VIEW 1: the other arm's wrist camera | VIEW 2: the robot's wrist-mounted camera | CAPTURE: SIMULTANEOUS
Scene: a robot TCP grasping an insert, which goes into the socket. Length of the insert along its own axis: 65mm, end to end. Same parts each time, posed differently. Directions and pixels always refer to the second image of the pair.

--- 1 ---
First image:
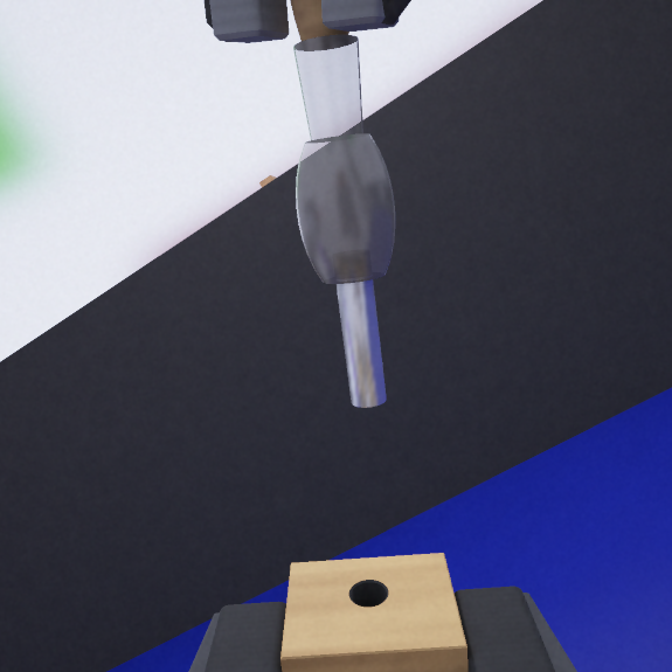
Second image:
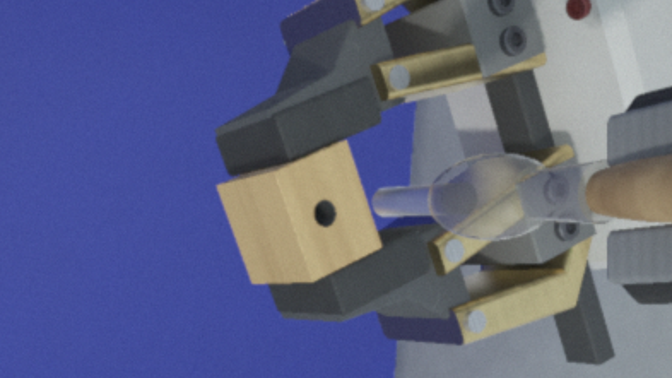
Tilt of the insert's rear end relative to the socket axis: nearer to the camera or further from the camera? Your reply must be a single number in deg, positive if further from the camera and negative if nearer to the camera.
-4
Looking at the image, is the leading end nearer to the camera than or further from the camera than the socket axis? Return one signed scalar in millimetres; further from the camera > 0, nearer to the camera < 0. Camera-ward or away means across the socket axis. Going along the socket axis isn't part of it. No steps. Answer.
-6.1
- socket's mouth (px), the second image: (325, 213)
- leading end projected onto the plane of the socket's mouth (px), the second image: (296, 215)
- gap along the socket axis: 23.8 mm

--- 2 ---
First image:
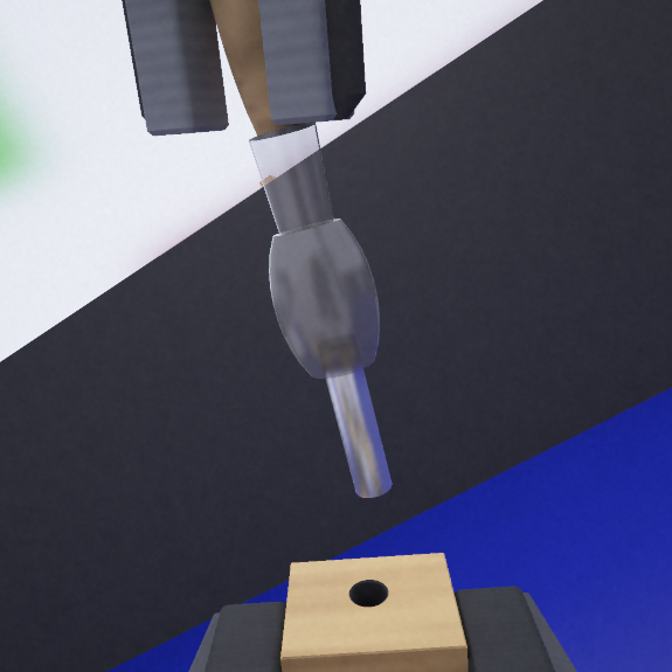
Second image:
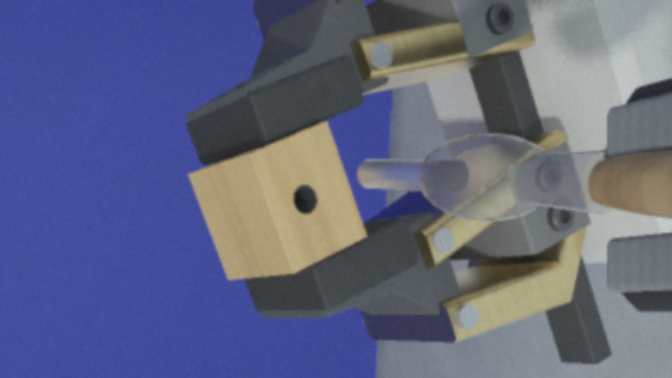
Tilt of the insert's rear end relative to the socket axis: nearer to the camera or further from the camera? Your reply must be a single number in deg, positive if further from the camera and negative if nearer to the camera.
-3
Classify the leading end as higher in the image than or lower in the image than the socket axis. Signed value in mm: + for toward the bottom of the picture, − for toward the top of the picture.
-1.8
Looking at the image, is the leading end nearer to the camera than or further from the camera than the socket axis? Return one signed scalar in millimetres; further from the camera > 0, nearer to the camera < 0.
0.8
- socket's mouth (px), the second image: (305, 199)
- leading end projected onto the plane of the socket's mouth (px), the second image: (307, 188)
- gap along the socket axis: 15.8 mm

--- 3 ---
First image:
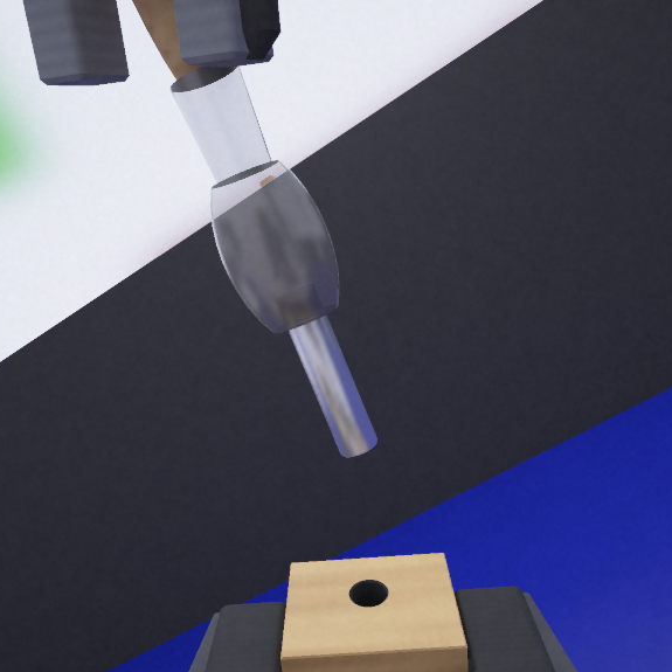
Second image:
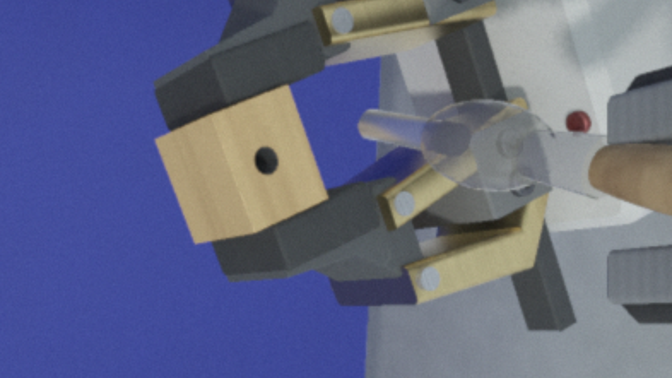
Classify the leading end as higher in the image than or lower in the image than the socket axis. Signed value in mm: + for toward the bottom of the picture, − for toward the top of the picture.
-0.6
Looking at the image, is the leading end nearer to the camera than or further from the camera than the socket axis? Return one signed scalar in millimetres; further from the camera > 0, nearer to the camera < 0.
3.9
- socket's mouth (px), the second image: (266, 160)
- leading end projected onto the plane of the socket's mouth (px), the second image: (283, 151)
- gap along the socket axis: 22.8 mm

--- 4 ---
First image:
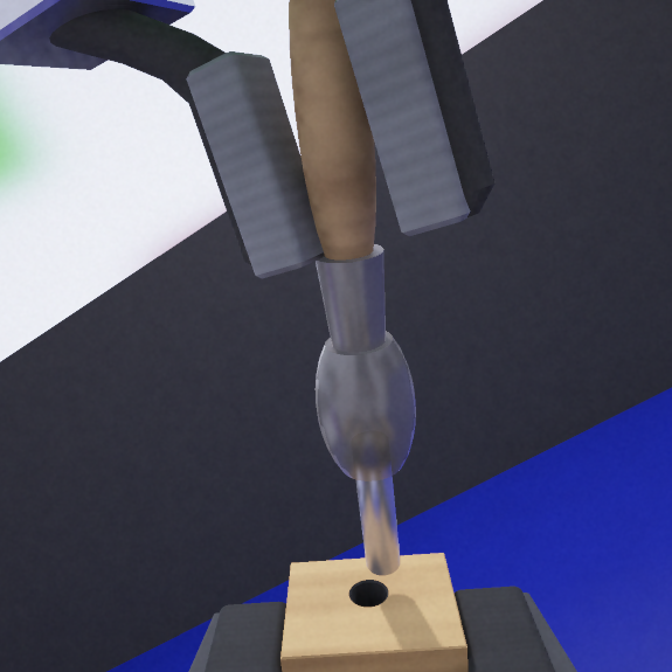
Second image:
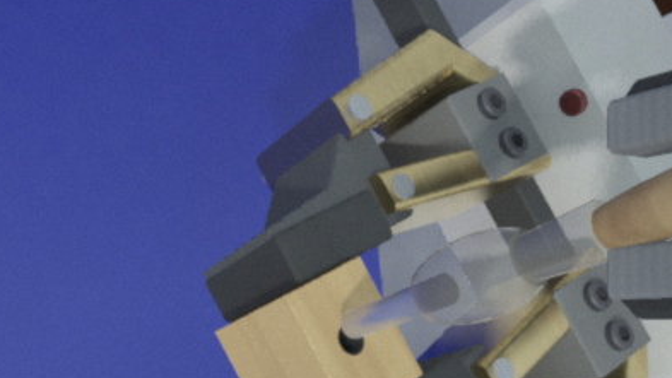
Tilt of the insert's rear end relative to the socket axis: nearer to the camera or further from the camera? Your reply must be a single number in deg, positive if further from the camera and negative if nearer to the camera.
5
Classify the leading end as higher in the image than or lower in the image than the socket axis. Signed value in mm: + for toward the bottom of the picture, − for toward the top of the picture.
-2.0
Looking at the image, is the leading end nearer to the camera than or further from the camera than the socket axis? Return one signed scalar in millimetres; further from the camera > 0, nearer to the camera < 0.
-1.6
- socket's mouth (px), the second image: (351, 339)
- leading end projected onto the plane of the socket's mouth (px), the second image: (338, 330)
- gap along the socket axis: 3.2 mm

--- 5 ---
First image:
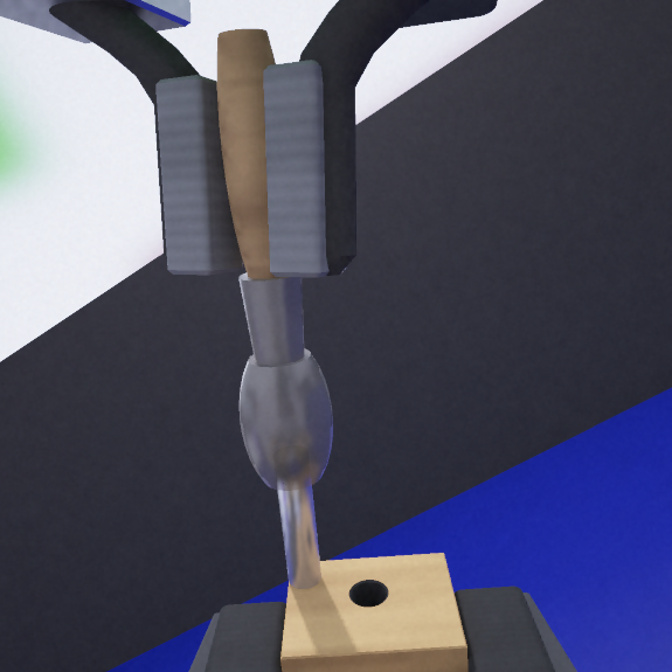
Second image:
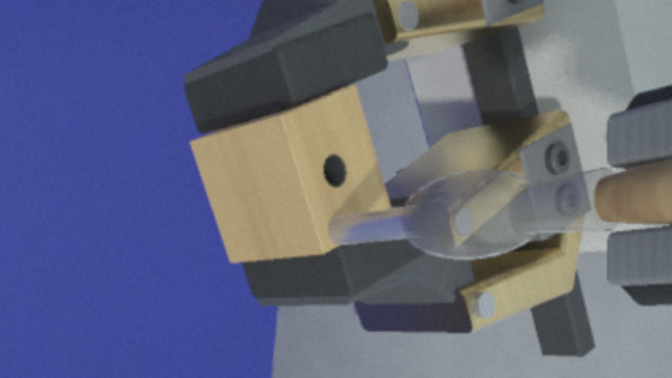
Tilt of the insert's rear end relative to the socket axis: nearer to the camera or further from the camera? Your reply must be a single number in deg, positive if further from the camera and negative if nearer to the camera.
-1
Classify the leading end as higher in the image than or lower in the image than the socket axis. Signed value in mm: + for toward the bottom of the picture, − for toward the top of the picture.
8.8
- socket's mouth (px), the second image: (335, 170)
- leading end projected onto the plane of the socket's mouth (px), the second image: (336, 230)
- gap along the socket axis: 0.2 mm

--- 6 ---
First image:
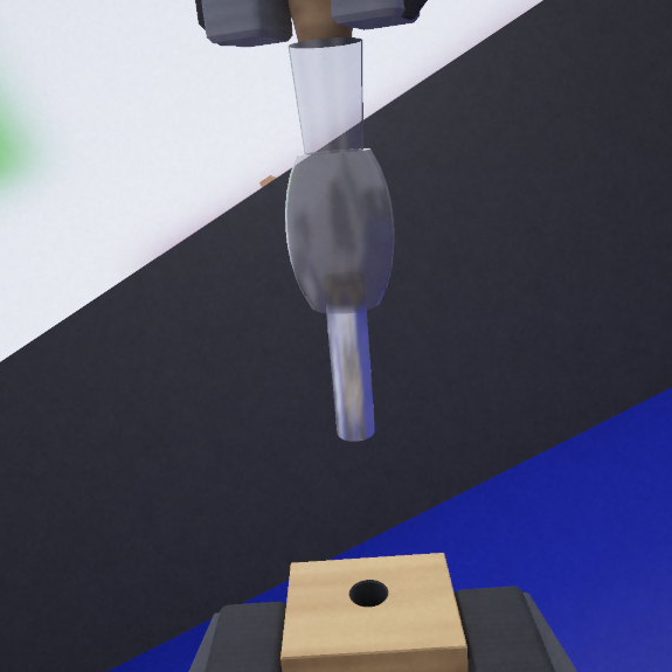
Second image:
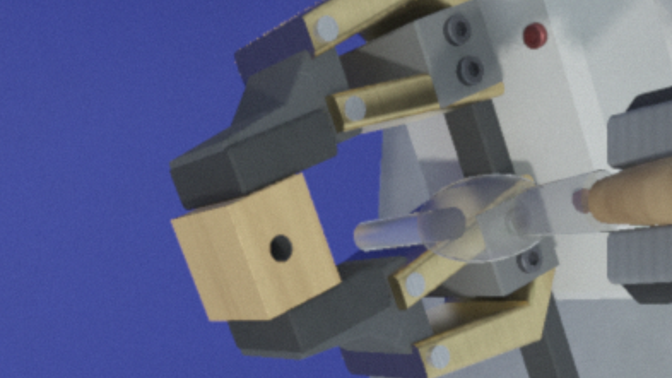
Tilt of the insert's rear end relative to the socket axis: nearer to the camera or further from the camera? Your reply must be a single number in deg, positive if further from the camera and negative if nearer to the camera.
0
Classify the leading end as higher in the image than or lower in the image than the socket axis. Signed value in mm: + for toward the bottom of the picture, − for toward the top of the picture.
0.0
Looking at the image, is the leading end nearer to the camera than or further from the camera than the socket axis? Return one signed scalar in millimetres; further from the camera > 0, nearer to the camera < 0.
0.0
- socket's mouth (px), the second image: (281, 248)
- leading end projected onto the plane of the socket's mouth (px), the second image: (281, 248)
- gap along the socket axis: 22.6 mm
